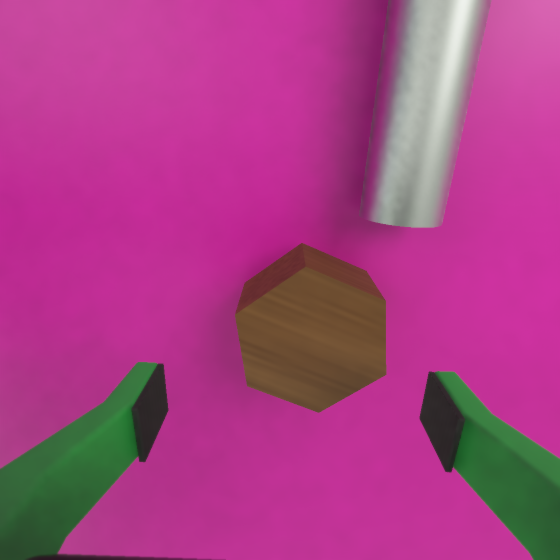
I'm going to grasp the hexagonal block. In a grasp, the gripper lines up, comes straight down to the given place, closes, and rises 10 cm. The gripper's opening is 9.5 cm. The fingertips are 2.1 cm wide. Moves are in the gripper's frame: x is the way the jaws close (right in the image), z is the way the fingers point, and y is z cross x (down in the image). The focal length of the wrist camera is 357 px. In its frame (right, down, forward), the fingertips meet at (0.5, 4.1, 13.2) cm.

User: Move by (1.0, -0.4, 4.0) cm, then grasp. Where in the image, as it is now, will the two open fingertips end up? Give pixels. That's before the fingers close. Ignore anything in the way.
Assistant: (212, 326) and (414, 332)

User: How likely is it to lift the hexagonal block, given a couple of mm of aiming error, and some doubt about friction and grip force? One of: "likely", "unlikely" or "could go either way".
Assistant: likely

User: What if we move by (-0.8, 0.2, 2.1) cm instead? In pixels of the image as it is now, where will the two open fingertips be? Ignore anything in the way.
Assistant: (164, 360) and (387, 367)

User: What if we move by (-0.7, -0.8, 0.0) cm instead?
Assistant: (146, 368) and (408, 376)

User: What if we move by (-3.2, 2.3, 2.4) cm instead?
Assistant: (117, 393) and (325, 400)

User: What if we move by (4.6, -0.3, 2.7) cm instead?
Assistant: (290, 344) and (507, 351)
